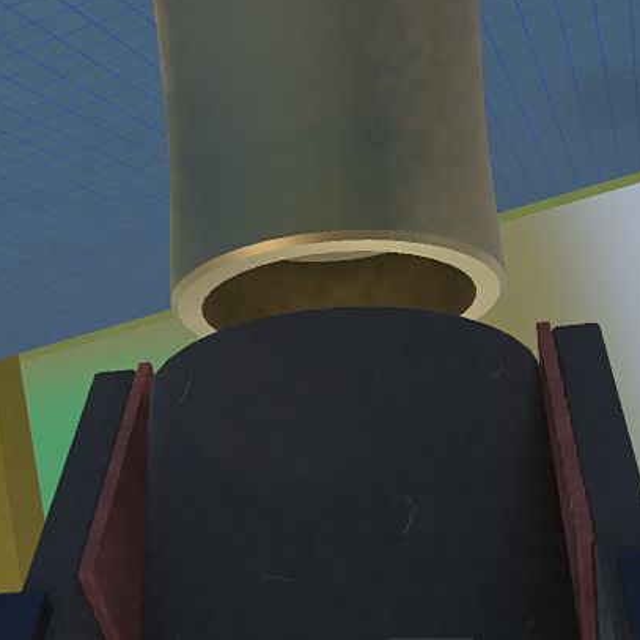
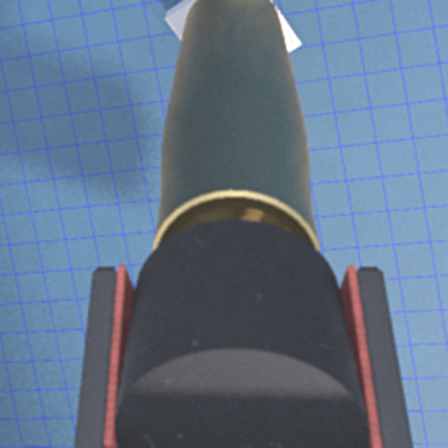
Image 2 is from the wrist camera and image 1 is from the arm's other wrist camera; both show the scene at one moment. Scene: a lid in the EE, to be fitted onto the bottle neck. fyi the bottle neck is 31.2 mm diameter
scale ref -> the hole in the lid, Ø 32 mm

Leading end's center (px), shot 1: (345, 389)
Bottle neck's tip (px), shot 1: (339, 306)
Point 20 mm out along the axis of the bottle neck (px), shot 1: (355, 526)
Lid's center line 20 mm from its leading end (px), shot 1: (358, 623)
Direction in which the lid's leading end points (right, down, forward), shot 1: [-0.04, -0.86, 0.51]
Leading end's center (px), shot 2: (236, 299)
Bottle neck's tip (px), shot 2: (236, 267)
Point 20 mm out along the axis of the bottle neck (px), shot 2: (237, 356)
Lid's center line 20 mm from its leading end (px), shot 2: (239, 412)
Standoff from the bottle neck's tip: 8.0 mm
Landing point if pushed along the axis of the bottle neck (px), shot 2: (236, 267)
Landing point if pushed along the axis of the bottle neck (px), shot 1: (339, 306)
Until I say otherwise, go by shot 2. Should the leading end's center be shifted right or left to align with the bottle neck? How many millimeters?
0.0 mm
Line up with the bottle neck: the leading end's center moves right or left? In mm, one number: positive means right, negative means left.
0.0
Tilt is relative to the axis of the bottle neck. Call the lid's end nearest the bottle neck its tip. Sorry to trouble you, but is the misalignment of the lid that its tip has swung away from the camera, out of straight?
No
